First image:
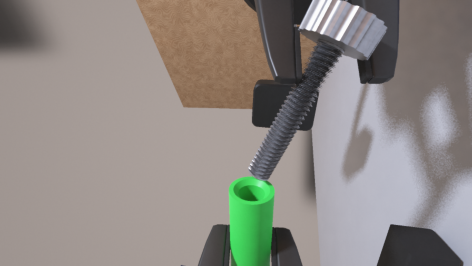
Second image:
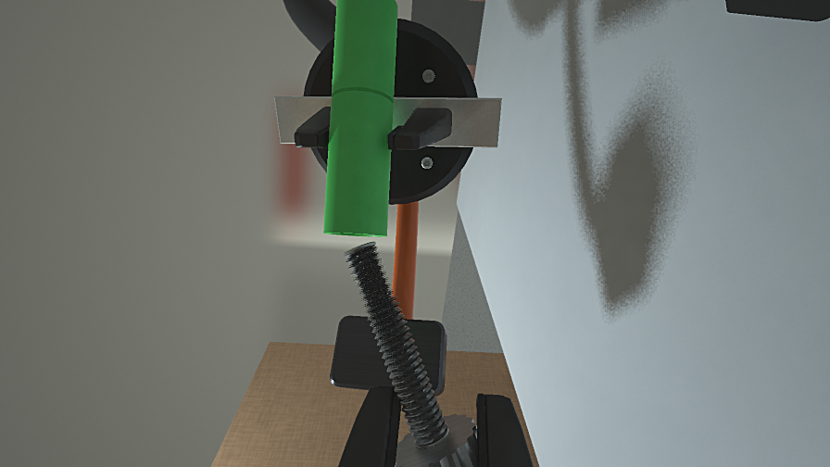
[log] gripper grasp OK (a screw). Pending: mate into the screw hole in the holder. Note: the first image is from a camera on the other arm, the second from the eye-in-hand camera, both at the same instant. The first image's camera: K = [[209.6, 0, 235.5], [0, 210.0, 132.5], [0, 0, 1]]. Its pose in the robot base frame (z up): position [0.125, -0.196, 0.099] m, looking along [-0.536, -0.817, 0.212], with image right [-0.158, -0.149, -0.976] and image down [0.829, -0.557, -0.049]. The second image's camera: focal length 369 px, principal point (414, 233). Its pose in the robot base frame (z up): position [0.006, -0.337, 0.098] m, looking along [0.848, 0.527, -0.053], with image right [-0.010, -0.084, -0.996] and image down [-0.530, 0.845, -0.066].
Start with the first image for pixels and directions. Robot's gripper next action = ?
Swing the screw's rear end 24 degrees to the left, pivoting on its tip. Shift the screw 2.5 mm to the left and 5.7 mm toward the viewer. Then guide it straight in.
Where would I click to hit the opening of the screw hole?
(251, 189)
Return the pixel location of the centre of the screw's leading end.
(258, 173)
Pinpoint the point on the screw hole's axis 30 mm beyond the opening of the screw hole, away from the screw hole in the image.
(252, 117)
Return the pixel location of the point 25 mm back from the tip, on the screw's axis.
(286, 122)
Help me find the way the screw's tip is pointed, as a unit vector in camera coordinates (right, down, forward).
[-0.40, 0.84, 0.37]
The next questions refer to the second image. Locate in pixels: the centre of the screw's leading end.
(359, 247)
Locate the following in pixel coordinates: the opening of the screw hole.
(355, 234)
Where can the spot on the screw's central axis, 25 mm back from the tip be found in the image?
(392, 333)
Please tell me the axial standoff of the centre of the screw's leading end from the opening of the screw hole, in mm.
3.7
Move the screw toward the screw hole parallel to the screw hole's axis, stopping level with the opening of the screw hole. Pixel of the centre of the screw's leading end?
(359, 234)
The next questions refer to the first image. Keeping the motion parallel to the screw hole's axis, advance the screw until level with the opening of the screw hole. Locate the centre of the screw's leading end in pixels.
(257, 181)
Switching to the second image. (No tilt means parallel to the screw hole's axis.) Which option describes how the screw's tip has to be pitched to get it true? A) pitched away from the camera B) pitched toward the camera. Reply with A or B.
B
